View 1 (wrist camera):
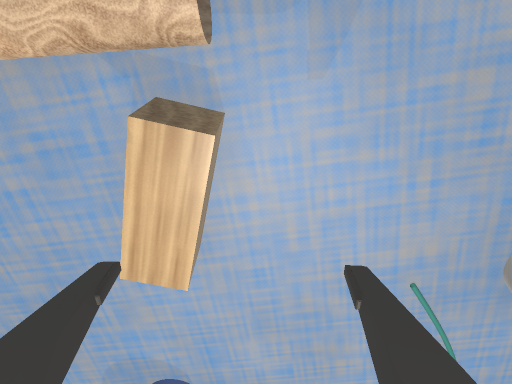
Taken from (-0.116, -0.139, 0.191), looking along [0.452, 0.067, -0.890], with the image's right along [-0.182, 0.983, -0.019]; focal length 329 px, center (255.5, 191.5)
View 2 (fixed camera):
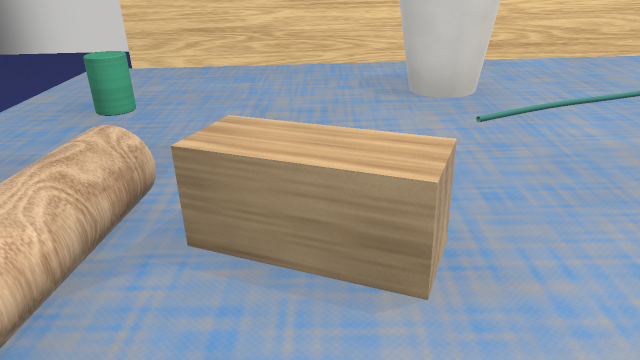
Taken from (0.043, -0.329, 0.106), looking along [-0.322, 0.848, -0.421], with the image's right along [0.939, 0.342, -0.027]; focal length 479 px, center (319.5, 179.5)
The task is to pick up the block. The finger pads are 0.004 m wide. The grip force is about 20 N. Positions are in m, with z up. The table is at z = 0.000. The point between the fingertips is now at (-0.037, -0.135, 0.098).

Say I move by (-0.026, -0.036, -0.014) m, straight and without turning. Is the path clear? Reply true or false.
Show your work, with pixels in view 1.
Path of the gripper's tip: (232, 267) to (145, 167)
Height above the table: 0.098 m to 0.084 m
Nothing is in the way.
Answer: true

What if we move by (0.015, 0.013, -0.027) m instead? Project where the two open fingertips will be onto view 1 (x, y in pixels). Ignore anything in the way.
(172, 256) and (348, 258)

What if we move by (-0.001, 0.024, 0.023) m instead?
(173, 325) and (439, 330)

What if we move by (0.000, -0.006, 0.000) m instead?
(104, 262) and (328, 266)

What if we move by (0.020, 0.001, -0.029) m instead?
(147, 257) and (319, 260)

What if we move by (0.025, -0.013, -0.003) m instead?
(90, 303) and (291, 306)

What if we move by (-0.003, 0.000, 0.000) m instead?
(121, 259) and (346, 262)

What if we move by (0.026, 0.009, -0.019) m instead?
(157, 285) and (335, 287)

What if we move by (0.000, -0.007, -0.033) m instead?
(133, 214) and (312, 217)
